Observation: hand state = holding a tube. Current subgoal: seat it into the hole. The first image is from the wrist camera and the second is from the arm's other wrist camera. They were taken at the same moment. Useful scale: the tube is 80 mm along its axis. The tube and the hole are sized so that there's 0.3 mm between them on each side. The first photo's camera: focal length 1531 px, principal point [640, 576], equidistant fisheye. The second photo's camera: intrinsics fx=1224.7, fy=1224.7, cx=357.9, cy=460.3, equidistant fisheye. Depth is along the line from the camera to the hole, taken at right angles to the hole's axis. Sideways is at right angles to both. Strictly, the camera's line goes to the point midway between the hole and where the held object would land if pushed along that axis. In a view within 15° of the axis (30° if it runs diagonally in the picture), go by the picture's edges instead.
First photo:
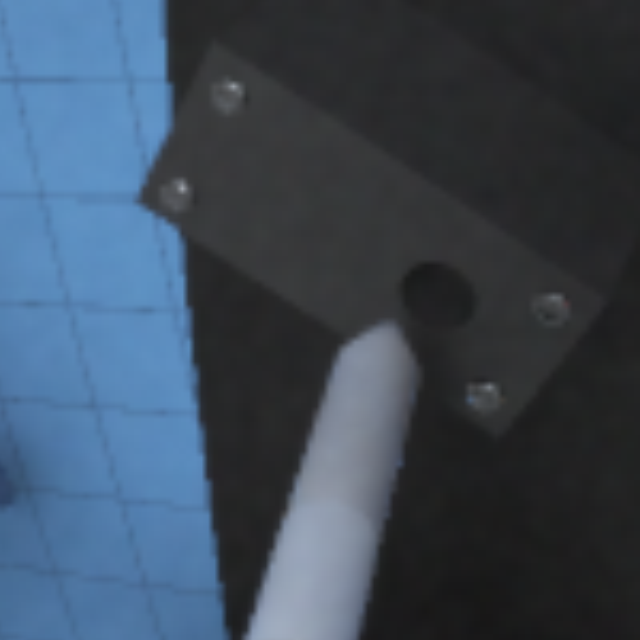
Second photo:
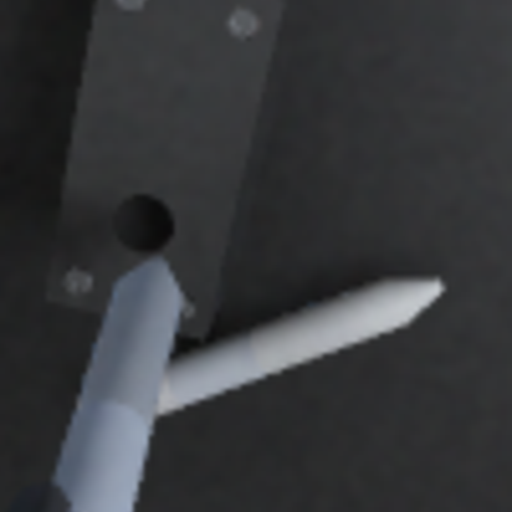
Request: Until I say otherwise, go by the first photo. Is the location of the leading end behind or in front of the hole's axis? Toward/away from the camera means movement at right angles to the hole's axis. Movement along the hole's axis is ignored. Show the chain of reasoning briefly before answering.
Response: The first photo: leading end at [389, 330], hole at [438, 296]
The second photo: leading end at [157, 264], hole at [143, 224]
Let g be the gap along the axis, d the offset away from the first photo's camera, and s the offset to the right in the first photo
s ≈ -3.1 mm
In the first photo it looks 6.6 mm out along the axis: 0.59 g + 0.81 d + 0.01 s = 6.6
In the second photo it looks 5.2 mm across the axis (right is positive): -0.93 d + 0.38 s = 5.2
Solving: g = 20.7 mm, d = -6.9 mm
Final answer: In front

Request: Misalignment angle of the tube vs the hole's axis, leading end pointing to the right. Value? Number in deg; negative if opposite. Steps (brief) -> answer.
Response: Leading end at [389, 330]
50 mm back along its center line: [310, 609]
If it were straight, that would be at [227, 598]
The difference has a component of 77.6 px to the right
At about 10.17 px/mm, that's 77.6 / 10.17 = 7.6 mm
Its back end leans asin(7.6 / 50) = 9° that way, so its leading end points to the left
Final answer: -9
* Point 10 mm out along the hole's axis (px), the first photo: [415, 335]
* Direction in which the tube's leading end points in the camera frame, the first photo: [0.03, -0.66, 0.75]
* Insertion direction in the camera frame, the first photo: [0.20, -0.64, 0.74]
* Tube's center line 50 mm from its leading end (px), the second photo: [94, 487]
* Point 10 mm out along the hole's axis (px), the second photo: [129, 246]
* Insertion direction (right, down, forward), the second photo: [0.07, -0.53, 0.84]
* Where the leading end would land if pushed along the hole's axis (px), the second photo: [185, 216]
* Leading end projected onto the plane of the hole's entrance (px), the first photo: [441, 249]

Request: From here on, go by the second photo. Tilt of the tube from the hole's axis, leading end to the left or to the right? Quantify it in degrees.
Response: Left, 7°

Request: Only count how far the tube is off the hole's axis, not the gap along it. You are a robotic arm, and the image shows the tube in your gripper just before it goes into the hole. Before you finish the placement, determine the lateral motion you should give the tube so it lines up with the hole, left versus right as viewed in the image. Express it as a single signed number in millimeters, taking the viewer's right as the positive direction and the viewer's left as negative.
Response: -5.4 mm

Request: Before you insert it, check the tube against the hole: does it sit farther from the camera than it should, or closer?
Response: Closer

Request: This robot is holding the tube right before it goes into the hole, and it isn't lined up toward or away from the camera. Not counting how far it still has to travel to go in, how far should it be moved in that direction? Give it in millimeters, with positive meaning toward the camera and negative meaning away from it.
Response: -5.3 mm
